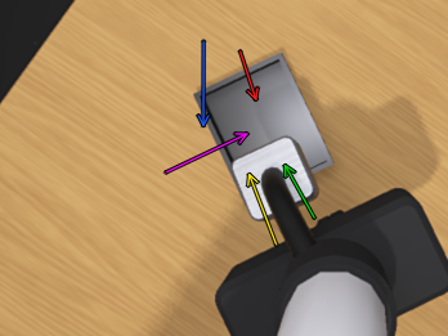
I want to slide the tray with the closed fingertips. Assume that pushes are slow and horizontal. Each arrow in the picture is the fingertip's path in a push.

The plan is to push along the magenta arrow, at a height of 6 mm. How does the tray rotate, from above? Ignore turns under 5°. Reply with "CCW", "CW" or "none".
none
